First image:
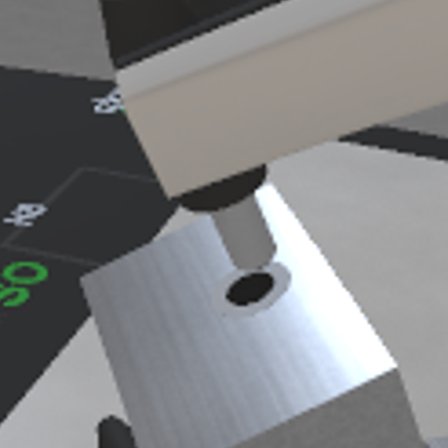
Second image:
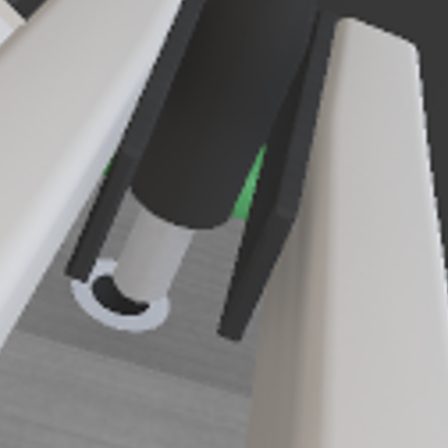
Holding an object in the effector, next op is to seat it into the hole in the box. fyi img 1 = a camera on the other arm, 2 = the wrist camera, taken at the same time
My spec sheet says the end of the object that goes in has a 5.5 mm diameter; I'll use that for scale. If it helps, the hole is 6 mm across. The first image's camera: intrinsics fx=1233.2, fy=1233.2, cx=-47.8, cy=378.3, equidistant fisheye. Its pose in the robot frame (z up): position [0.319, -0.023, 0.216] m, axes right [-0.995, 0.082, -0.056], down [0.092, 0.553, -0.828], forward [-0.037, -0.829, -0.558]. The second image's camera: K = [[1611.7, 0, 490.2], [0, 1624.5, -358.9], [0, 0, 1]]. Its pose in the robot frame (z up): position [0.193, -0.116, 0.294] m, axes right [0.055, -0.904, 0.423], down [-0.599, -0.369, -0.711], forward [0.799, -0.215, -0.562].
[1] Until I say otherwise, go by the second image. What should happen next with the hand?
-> Shift the object 0.0012 m left and 0.0019 m away from the camera. Then guide it straight in.
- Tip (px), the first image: (257, 260)
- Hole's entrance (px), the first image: (250, 288)
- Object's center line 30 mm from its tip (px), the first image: (155, 36)
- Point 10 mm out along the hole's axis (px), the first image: (219, 220)
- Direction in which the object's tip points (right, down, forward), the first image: [0.47, 0.72, 0.52]
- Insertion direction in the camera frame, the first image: [0.47, 0.71, 0.52]
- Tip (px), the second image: (136, 289)
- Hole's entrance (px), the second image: (120, 294)
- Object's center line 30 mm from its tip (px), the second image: (257, 20)
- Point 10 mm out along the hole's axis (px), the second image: (158, 208)
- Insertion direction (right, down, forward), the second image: [-0.41, 0.90, 0.17]
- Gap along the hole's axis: 0.0025 m
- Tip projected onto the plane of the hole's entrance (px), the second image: (127, 311)
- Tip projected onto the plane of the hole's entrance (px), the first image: (264, 277)
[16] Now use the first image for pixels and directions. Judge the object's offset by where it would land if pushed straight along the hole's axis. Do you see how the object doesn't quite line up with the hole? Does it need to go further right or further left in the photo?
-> It needs to go further left.
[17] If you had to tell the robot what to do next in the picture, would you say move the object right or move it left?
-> I'd say move it left.
